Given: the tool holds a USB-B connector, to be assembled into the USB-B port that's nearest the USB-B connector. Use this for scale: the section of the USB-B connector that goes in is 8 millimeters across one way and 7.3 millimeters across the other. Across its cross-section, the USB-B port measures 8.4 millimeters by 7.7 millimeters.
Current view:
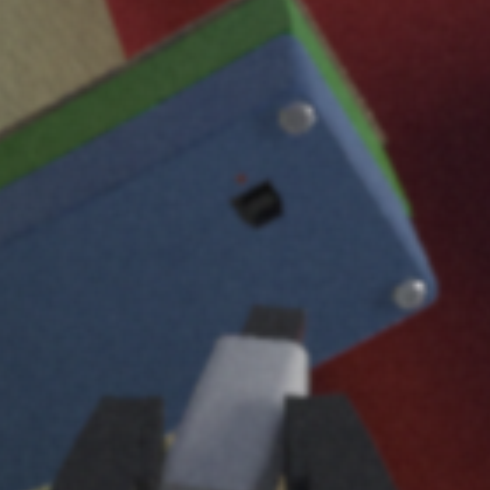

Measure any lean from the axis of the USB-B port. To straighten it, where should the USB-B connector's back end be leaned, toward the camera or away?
It should be leaned toward the camera.
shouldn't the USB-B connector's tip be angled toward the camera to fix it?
no
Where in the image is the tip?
(279, 324)
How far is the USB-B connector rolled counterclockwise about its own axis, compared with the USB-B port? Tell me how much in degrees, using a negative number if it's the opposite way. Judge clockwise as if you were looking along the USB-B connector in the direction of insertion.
-30.0
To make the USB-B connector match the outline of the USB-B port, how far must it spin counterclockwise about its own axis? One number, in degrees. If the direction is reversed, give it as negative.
30.0
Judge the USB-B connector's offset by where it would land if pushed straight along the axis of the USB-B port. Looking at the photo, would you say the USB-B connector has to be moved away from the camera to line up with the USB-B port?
No
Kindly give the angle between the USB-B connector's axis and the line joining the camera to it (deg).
37.5°
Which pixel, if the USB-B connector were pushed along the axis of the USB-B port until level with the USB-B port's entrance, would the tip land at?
(269, 219)
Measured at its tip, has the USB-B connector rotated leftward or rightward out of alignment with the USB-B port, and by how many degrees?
Rightward, 14.5°
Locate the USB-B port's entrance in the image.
(259, 206)
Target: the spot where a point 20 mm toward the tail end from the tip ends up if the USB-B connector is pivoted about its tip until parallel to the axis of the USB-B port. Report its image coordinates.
(285, 391)
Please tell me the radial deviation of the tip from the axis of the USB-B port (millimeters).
4 mm
